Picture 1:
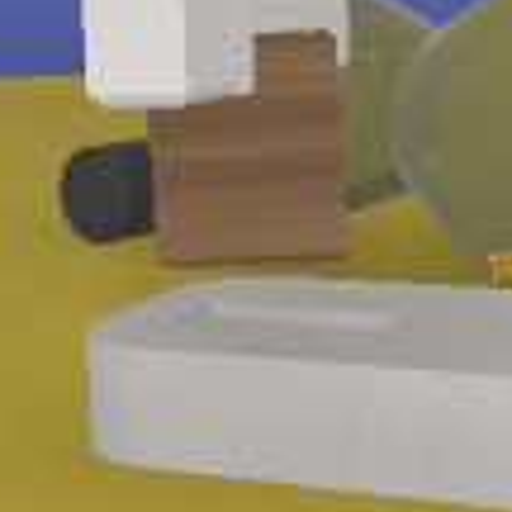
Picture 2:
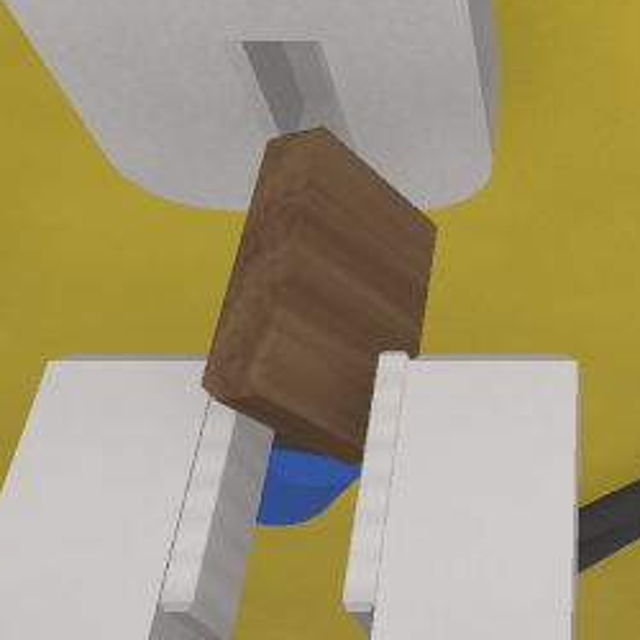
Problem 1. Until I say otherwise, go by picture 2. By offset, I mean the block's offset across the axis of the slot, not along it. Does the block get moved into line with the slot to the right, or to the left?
left

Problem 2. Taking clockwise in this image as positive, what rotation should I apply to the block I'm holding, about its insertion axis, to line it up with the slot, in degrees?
+23°

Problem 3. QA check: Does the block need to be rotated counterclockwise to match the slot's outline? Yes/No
No

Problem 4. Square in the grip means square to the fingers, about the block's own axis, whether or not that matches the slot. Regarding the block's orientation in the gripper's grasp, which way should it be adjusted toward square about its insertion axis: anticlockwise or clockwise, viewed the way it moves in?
Clockwise

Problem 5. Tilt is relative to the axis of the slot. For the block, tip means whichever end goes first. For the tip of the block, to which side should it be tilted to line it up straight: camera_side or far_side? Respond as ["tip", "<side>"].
["tip", "far_side"]

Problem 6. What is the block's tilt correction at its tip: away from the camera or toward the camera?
The tip needs 3° away from the camera.

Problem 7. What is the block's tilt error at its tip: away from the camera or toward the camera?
The tip is off by 3° toward the camera.
